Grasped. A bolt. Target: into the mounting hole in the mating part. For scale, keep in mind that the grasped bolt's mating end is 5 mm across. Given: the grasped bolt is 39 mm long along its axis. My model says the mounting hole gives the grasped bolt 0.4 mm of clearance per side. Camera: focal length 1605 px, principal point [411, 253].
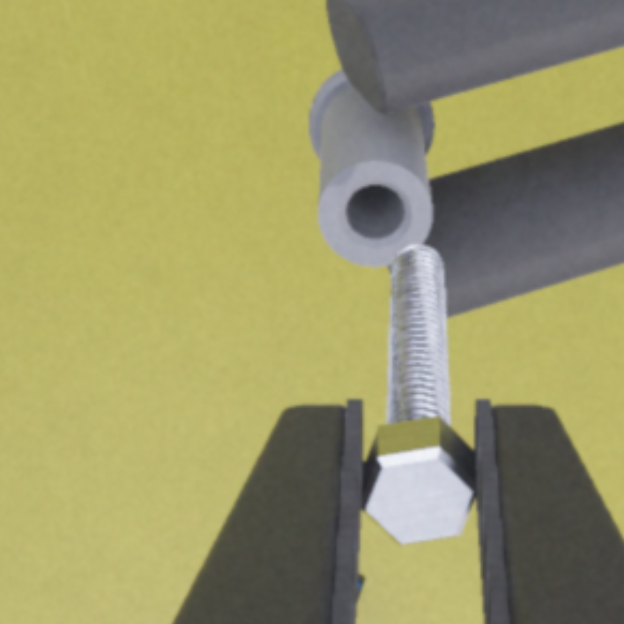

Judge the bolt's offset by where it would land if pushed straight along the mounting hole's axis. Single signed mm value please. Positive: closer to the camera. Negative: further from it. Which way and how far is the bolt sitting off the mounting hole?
-2
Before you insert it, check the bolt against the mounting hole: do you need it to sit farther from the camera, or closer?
Closer
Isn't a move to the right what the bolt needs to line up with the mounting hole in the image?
No
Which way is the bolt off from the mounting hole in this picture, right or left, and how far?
Right, 4 mm
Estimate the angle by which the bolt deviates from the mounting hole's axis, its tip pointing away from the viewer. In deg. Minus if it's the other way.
-1
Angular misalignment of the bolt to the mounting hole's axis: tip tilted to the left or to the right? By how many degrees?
2 degrees right
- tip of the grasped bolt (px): [417, 266]
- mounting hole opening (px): [375, 214]
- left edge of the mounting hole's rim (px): [345, 216]
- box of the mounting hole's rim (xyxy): [345, 187, 405, 241]
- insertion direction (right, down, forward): [-0.04, -0.41, 0.91]
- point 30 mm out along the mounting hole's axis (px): [381, 358]
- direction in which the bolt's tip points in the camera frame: [0.00, -0.43, 0.90]
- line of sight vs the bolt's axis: 26 degrees
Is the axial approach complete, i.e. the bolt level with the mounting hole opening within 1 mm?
no
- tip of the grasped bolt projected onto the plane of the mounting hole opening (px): [414, 232]
